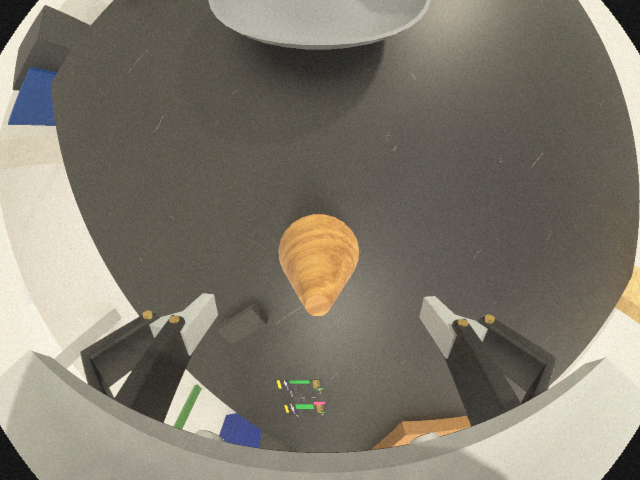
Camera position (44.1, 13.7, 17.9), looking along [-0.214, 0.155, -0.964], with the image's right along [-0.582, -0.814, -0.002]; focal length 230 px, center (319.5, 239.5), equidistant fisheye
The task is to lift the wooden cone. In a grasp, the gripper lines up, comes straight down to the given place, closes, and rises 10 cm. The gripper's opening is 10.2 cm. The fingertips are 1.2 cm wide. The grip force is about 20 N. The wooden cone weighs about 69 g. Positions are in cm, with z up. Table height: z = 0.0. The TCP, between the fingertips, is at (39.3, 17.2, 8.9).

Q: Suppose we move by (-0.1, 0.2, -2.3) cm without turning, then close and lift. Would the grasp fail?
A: No.

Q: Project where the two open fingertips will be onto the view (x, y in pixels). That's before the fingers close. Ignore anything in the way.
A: (230, 289) and (404, 291)

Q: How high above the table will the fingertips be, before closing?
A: 6.6 cm

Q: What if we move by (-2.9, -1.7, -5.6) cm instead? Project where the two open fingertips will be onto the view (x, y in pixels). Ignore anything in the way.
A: (290, 282) and (425, 281)

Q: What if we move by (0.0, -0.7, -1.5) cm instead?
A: (235, 285) and (421, 286)

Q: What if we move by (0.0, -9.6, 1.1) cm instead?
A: (394, 187) and (554, 208)

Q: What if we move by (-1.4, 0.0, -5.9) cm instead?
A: (260, 278) and (398, 279)

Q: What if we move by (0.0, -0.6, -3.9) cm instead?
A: (246, 269) and (406, 271)

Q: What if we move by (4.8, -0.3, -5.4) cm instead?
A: (207, 209) and (358, 208)

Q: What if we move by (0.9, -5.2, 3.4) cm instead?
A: (266, 259) and (541, 256)

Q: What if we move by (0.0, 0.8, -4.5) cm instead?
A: (234, 276) and (385, 279)
